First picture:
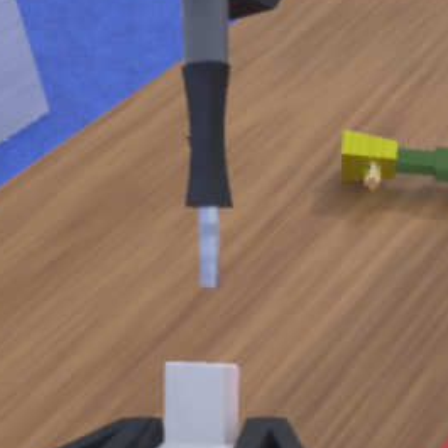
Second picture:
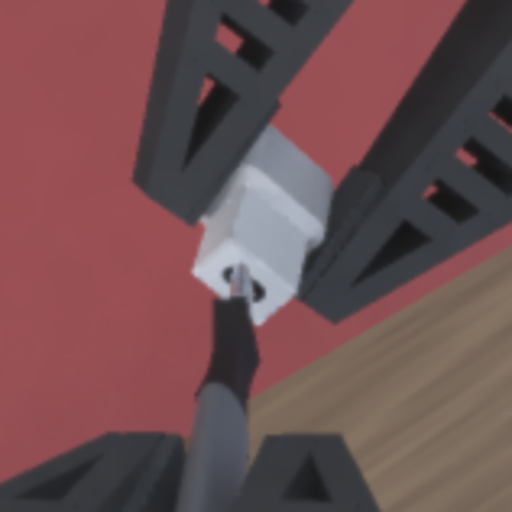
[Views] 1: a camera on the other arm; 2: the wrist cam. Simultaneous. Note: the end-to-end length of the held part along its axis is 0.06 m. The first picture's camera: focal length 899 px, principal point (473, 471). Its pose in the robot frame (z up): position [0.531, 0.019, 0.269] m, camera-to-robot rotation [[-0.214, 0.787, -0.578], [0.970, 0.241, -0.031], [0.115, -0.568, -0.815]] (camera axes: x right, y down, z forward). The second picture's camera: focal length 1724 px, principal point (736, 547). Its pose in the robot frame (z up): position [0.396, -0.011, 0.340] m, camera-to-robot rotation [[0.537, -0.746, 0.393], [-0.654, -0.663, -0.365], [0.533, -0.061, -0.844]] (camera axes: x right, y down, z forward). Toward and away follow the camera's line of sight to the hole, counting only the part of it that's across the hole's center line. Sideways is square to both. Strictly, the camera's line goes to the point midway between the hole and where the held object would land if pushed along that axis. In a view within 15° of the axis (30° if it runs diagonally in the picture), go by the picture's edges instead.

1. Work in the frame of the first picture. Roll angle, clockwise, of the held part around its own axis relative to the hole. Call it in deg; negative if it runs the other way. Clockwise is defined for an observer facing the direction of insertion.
+39

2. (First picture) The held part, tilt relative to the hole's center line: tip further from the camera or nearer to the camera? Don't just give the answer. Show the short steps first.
Tip at (210, 287)
30 mm back along its center line: (204, 36)
If it were straight, that would be at (213, 45)
The difference has a component of 9.8 px nearer to the camera
At about 2.79 px/mm, that's 9.8 / 2.79 = 3.5 mm
Its rear end leans asin(3.5 / 30) = 7° that way, so its tip points further from the camera
Final answer: further

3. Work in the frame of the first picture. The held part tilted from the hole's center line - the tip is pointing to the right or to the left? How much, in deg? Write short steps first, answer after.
Tip at (210, 287)
30 mm back along its center line: (204, 36)
If it were straight, that would be at (213, 45)
The difference has a component of 8.8 px to the left
At about 8.48 px/mm, that's 8.8 / 8.48 = 1.0 mm
Its rear end leans asin(1.0 / 30) = 2° that way, so its tip points to the right
Final answer: 2° right

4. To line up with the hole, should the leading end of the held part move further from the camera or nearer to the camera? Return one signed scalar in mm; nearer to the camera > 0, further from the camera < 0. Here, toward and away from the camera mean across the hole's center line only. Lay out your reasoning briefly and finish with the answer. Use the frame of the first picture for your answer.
The first picture: tip at (210, 287), hole at (202, 363)
The second picture: tip at (243, 281), hole at (244, 284)
Let g be the gap along the axis, d the offset away from the first picture's camera, and s the offset to the right in the first picture
s ≈ 0.9 mm
In the first picture it looks 9.8 mm out along the axis: 1.0 g = 9.8
In the second picture it looks -0.2 mm out along the axis: 0.54 g + 0.84 d - 0.11 s = -0.2
Solving: g = 9.8 mm, d = -6.4 mm
Final answer: -6.4
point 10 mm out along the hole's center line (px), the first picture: (203, 289)
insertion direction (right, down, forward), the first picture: [-0.04, 0.99, 0.10]
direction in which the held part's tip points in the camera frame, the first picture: [-0.04, 0.97, 0.22]
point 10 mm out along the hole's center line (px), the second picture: (229, 339)
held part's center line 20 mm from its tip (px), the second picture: (228, 386)
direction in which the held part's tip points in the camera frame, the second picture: [-0.17, -0.56, 0.81]
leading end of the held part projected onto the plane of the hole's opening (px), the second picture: (257, 228)
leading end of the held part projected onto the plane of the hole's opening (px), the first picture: (210, 363)
